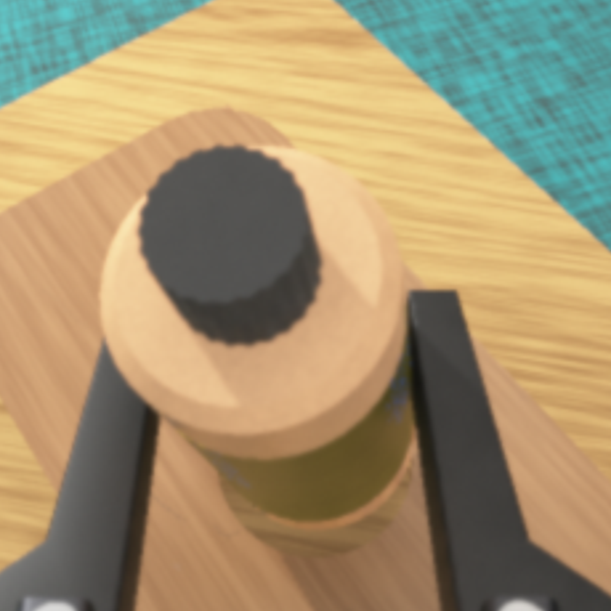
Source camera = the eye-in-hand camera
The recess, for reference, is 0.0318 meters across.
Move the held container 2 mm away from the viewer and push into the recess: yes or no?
No. That move goes the wrong way. Tilt the held container's upper end 7° to the right and 9° away from the viewer, pivoting on its bottom. Move the held container 2 mm toward the viewer. Then slide it straight in.
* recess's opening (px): (314, 455)
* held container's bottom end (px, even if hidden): (317, 429)
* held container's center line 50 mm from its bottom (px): (270, 326)
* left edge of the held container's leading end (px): (235, 428)
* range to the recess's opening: 16.3 cm
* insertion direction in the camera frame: [0.01, 0.59, 0.81]
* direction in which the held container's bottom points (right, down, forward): [0.14, 0.47, 0.87]
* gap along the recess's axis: 6 mm
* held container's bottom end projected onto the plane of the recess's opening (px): (317, 444)
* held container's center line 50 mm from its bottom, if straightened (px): (323, 268)
